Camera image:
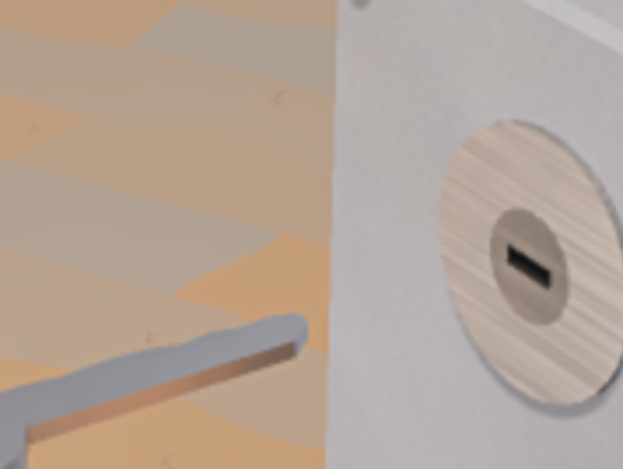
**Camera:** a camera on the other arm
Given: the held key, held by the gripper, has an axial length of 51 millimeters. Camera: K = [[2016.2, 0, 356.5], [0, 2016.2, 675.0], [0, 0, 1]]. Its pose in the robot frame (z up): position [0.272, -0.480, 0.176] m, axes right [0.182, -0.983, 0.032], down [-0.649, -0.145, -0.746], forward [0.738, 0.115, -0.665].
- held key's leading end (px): [303, 325]
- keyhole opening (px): [529, 267]
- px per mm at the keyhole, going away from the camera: 5.8
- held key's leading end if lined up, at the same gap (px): [326, 344]
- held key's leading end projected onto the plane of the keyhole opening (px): [504, 250]
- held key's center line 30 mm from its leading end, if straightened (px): [42, 423]
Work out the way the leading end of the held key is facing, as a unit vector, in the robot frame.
[0.69, -0.72, 0.00]
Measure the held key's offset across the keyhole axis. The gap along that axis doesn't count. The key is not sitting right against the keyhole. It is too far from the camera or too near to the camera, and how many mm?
Too far from the camera, by 3.0 mm.
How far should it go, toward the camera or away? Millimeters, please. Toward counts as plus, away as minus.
+3.0 mm
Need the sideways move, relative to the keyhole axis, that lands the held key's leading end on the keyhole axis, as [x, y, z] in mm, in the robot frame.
[-2.7, -2.9, -0.2]
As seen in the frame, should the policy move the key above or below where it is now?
Below
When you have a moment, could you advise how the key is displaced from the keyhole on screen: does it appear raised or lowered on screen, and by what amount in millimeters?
Raised, 2.6 mm
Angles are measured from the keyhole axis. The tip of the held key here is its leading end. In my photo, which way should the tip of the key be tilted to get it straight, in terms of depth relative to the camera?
Away from the camera
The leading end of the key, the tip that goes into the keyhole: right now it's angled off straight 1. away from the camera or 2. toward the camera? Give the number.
2
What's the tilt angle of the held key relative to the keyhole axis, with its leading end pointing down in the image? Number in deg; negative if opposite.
2.4
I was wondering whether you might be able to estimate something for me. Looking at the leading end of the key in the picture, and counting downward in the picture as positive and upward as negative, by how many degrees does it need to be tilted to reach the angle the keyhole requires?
-2.4°
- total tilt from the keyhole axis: 3.8°
